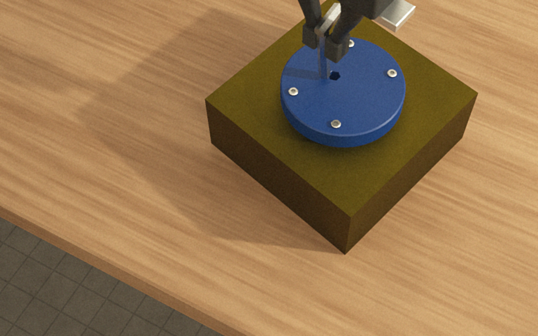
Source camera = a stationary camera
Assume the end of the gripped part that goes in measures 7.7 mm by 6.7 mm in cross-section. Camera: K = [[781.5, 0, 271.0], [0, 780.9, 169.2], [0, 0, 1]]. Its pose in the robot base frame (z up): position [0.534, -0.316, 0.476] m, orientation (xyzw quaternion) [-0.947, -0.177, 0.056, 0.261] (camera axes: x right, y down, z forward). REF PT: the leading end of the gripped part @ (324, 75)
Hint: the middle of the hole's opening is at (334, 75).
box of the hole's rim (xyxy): [328, 70, 340, 80]
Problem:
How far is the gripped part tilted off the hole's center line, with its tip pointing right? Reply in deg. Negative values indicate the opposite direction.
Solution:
+3
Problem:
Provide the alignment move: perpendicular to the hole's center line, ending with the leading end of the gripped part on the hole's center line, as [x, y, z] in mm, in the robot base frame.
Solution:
[5.3, 4.2, 0.0]
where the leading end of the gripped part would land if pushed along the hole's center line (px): (324, 78)
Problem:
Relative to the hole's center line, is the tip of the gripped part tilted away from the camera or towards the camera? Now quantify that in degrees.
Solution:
away, 6°
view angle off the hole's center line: 38°
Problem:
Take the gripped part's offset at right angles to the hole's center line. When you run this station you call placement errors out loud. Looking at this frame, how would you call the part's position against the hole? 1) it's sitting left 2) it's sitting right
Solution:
1
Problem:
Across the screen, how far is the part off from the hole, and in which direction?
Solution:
6.3 mm to the left
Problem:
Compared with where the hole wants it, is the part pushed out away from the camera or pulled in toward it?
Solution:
Pulled in
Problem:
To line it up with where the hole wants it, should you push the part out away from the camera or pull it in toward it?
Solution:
Push out
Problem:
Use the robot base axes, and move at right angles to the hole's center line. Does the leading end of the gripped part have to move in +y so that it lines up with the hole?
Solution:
yes
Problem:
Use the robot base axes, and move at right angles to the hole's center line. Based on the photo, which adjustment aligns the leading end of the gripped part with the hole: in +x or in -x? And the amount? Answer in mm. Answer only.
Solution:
+x, 5.3 mm
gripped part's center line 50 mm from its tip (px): (322, 30)
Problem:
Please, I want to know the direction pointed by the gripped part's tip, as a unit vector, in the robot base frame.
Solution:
[0.03, 0.12, -0.99]
